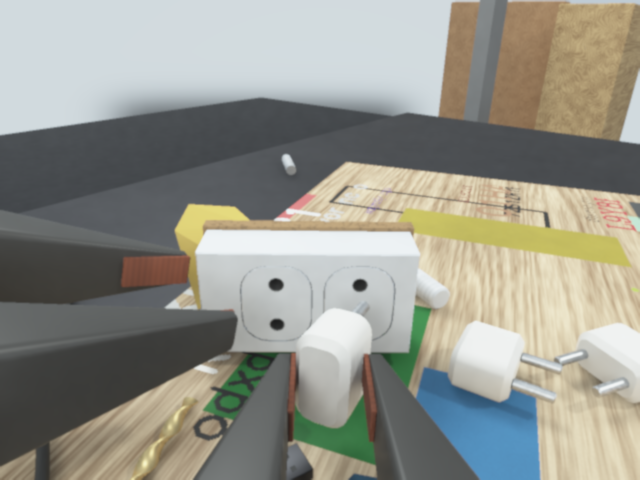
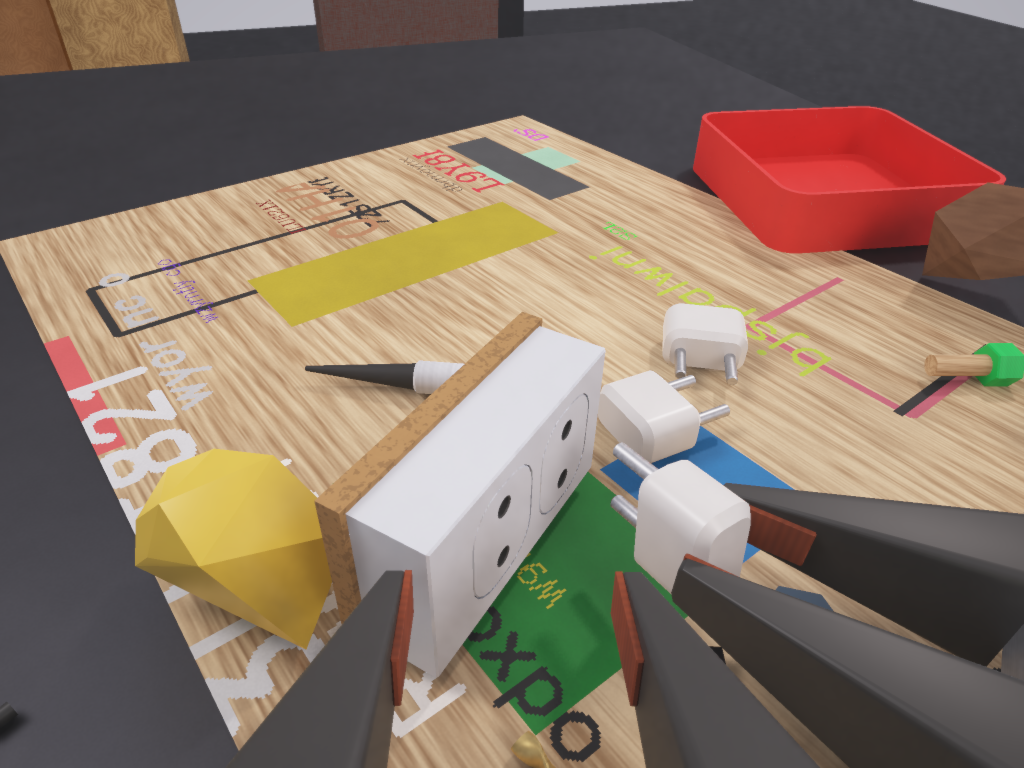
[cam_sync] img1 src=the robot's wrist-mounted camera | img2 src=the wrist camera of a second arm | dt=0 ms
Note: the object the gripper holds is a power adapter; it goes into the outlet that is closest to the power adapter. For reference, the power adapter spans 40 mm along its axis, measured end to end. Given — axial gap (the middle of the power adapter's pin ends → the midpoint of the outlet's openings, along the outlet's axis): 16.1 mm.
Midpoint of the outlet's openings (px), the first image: (358, 305)
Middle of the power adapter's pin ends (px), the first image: (362, 328)
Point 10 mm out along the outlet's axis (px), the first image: (361, 319)
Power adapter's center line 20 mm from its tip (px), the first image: (342, 354)
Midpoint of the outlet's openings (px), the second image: (564, 454)
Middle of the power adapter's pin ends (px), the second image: (616, 475)
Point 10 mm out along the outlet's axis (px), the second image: (596, 467)
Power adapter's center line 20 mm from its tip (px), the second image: (667, 516)
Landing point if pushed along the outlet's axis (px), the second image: (564, 453)
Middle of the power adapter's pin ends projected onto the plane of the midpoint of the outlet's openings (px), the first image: (359, 305)
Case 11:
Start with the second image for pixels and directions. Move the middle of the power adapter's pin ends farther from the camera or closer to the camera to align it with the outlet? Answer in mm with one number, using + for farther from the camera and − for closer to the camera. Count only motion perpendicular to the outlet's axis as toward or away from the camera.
0
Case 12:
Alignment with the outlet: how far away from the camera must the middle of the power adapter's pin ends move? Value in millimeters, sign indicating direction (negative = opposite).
0
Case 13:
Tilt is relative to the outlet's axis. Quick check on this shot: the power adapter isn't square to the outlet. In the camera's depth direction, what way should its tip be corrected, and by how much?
Toward the camera, 22°
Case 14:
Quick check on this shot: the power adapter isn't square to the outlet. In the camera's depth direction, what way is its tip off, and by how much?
Away from the camera, 22°
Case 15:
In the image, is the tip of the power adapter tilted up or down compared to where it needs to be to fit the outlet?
up
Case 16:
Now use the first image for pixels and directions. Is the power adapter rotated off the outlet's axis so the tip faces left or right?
Right
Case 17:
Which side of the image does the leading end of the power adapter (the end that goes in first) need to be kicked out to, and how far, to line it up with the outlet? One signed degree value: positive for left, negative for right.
24°
